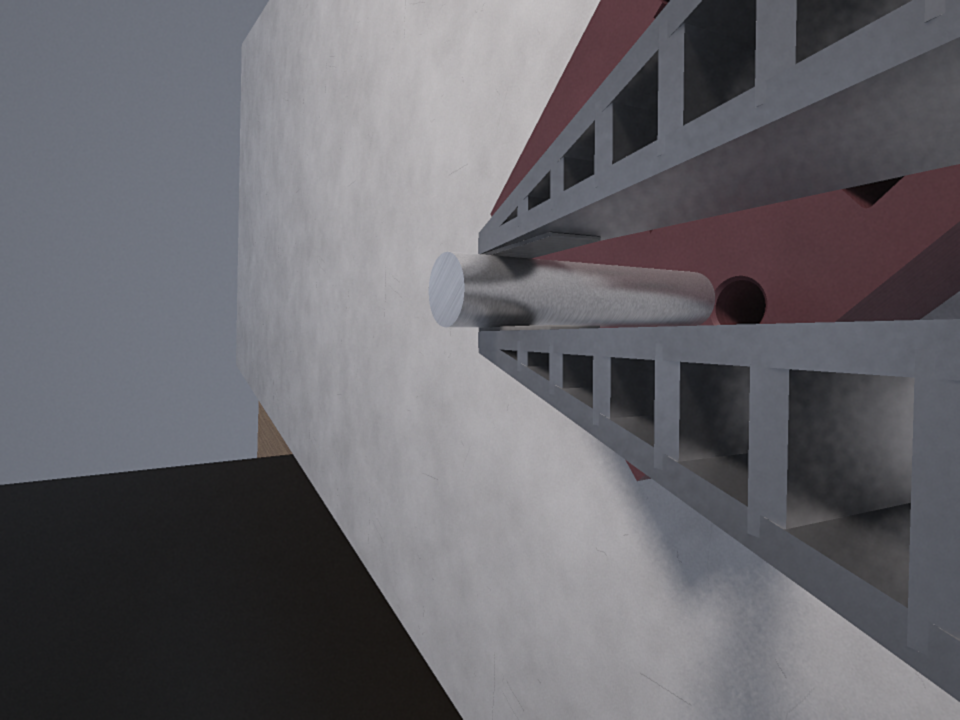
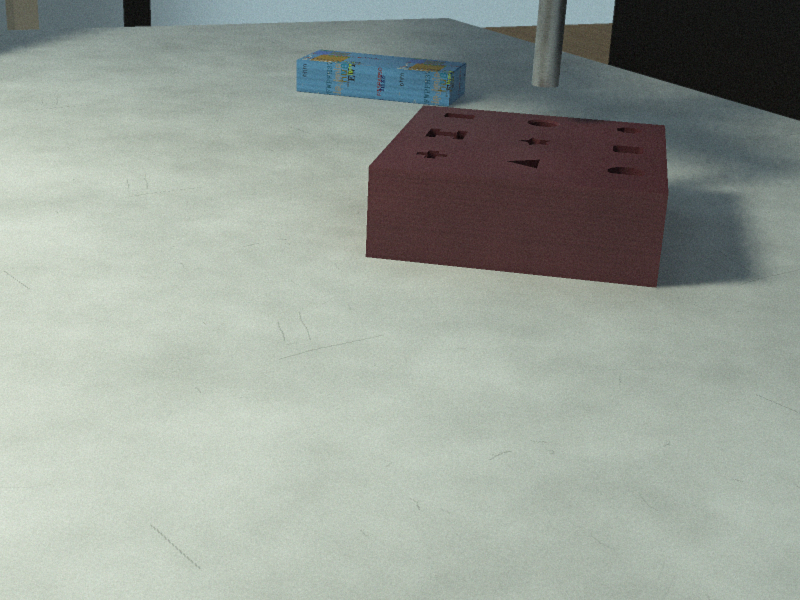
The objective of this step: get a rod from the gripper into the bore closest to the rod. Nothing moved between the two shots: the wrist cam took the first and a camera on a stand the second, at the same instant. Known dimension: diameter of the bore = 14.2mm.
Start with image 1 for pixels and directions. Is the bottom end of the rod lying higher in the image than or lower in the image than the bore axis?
Higher
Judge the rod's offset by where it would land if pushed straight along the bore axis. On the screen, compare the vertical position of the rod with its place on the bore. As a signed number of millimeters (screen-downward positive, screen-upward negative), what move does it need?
+1.1 mm
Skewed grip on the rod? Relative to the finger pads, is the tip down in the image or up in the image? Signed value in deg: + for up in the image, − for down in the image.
0.4
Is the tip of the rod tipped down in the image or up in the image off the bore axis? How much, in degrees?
0.7 deg up
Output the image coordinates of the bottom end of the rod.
[690, 299]
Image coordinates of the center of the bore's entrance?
[737, 307]
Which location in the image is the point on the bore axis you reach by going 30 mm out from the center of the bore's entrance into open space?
[659, 302]
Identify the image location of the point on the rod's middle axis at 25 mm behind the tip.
[616, 296]
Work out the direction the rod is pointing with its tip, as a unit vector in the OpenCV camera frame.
[0.85, -0.03, 0.52]
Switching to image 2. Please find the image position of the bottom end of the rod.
[545, 85]
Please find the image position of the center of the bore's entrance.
[543, 123]
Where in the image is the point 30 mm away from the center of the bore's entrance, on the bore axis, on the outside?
[548, 63]
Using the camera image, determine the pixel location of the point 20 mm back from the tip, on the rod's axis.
[548, 44]
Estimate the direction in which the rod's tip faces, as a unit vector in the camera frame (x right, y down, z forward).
[-0.05, 0.93, 0.35]
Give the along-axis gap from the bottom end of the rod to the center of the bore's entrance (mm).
19.2
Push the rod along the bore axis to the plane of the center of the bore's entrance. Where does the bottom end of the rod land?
[541, 123]
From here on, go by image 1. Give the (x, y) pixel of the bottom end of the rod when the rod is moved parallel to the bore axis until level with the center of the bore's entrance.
[738, 302]
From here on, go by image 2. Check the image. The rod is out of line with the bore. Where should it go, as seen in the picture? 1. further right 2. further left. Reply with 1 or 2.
1
